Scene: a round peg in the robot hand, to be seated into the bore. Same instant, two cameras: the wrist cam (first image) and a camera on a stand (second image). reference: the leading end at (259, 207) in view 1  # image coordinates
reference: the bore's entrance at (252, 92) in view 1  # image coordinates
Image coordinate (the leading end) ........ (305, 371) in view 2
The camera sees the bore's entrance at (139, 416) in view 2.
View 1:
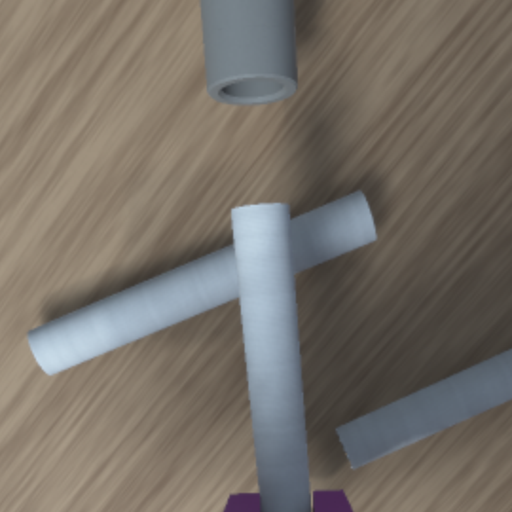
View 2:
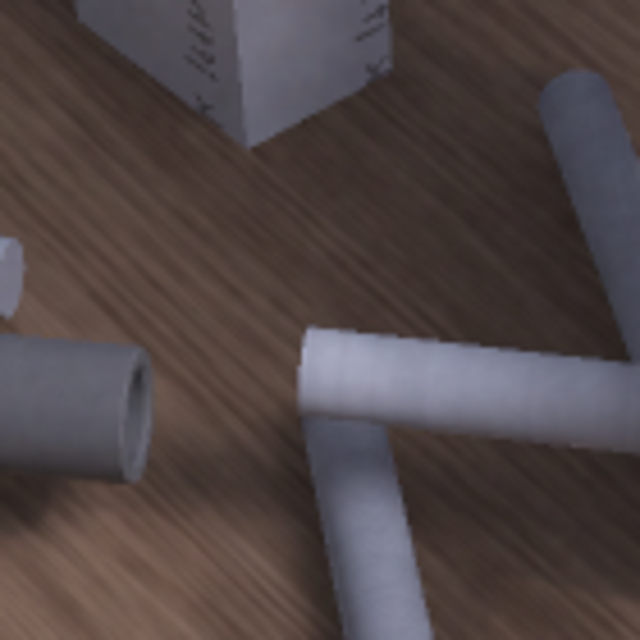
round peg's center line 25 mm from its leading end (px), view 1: (272, 354)
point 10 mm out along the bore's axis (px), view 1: (256, 154)
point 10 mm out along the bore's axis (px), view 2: (223, 424)
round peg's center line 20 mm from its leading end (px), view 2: (477, 391)
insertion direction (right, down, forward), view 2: [-0.99, -0.10, 0.06]
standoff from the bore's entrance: 20 mm
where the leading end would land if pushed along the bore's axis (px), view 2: (131, 355)
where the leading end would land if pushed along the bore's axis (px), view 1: (251, 74)

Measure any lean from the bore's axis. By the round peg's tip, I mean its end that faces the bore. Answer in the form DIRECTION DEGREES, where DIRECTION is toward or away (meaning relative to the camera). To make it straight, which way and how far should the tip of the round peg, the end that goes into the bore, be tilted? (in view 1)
away 3

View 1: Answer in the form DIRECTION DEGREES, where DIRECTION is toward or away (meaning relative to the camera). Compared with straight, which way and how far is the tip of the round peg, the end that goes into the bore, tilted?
toward 3

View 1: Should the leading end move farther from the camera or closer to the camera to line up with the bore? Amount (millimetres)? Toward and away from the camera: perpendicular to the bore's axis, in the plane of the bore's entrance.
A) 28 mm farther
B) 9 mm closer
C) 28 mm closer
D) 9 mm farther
D

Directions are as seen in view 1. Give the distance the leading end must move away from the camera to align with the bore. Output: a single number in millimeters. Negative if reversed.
+9

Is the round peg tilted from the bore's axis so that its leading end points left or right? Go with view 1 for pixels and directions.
left

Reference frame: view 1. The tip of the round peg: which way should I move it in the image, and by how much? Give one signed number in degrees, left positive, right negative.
-2°

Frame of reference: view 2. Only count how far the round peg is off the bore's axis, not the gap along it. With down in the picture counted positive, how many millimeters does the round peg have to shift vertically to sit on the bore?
7 mm

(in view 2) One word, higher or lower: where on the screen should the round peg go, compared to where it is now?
lower

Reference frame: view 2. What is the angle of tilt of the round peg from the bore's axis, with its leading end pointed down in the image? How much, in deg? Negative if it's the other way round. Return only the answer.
-1
